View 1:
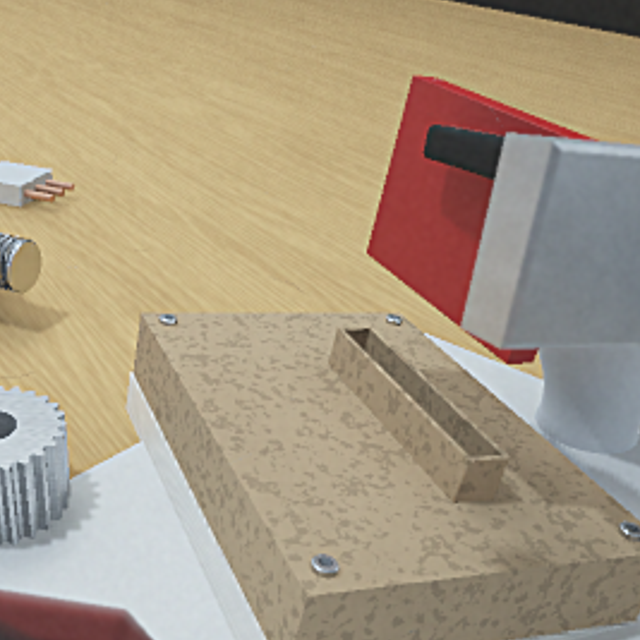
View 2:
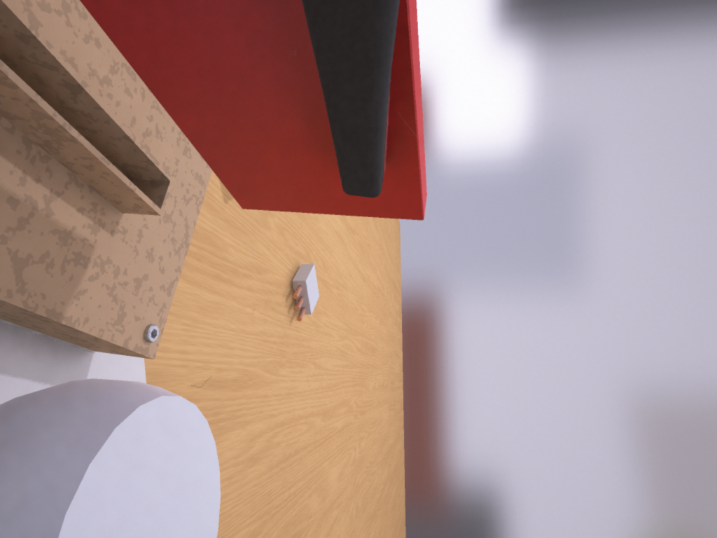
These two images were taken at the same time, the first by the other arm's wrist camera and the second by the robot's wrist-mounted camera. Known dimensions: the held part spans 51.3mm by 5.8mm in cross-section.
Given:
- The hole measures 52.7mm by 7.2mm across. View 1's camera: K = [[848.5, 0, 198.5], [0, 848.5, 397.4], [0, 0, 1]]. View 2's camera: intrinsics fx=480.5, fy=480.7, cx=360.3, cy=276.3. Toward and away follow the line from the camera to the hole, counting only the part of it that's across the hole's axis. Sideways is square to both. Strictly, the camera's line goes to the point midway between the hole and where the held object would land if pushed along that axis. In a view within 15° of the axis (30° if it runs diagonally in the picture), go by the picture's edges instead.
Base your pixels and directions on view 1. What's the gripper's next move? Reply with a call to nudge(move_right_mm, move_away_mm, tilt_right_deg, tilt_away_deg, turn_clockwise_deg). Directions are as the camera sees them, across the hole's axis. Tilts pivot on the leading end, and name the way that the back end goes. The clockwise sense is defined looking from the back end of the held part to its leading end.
nudge(0.1, -0.1, 0, 0, 1)
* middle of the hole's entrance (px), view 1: (413, 384)
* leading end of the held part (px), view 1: (439, 302)
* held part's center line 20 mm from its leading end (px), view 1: (470, 205)
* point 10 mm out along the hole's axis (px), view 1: (427, 342)
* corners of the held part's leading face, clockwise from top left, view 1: (365, 253), (388, 254), (532, 364), (506, 364)
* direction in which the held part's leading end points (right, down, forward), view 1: [-0.15, 0.86, 0.49]
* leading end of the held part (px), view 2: (185, 116)
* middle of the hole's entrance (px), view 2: (84, 113)
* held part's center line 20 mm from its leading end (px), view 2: (302, 118)
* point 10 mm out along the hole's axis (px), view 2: (136, 114)
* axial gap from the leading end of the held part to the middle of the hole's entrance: 19.0 mm
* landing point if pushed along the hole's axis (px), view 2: (84, 113)
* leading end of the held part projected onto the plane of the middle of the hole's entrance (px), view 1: (413, 384)
